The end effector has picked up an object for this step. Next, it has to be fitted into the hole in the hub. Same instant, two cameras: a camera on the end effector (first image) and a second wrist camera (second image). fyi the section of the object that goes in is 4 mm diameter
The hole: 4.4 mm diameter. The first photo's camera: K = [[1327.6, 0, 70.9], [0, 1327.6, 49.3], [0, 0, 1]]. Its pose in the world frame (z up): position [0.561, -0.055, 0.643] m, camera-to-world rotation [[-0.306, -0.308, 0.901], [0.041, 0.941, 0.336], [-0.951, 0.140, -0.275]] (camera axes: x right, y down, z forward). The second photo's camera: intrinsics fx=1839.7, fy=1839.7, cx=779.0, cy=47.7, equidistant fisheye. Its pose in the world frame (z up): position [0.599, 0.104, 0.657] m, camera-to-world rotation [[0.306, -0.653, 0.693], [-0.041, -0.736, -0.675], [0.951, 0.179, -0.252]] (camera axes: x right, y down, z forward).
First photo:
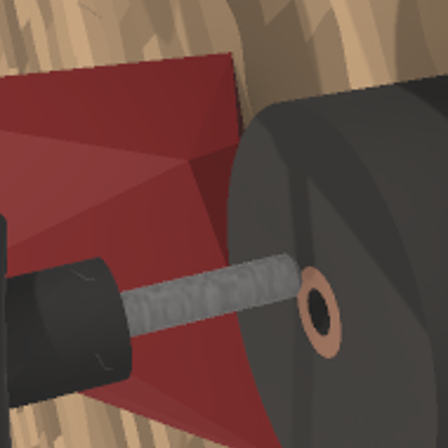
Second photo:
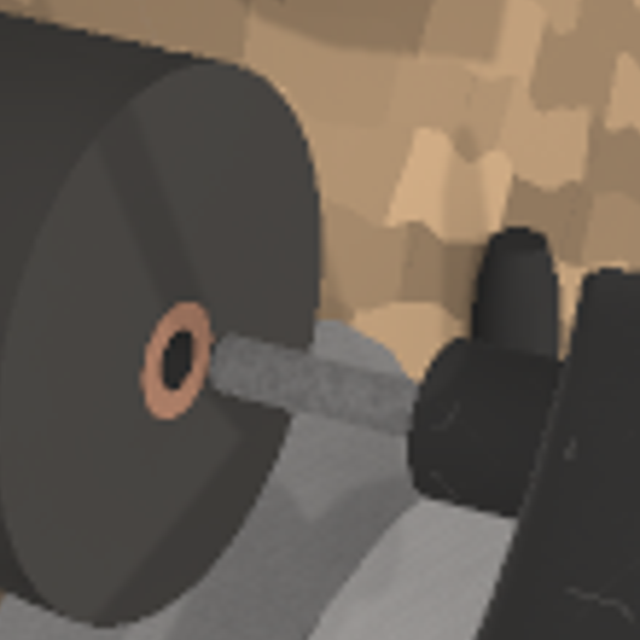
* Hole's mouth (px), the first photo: (318,312)
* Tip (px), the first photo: (295,273)
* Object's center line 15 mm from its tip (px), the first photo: (142,310)
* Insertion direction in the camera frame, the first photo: [0.95, -0.14, 0.28]
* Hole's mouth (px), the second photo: (177,360)
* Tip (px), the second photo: (219,361)
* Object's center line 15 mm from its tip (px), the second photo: (406,408)
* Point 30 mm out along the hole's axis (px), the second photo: (579,475)
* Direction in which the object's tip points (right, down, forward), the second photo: [-0.95, -0.14, 0.27]
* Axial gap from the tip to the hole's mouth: 1.1 mm
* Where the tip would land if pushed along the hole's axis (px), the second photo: (206,357)
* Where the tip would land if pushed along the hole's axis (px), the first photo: (306,271)

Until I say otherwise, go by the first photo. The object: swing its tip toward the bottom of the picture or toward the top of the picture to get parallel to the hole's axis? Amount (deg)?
2 deg down

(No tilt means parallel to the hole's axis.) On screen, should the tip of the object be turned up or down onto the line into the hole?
down

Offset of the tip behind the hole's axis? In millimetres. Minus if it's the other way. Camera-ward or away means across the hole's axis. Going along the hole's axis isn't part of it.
0.6

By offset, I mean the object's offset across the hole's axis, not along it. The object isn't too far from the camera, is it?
Yes, it is.

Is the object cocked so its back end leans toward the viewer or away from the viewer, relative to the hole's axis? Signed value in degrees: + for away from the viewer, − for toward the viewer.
2

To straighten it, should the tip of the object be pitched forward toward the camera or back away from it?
The tip should be pitched back away from the camera.
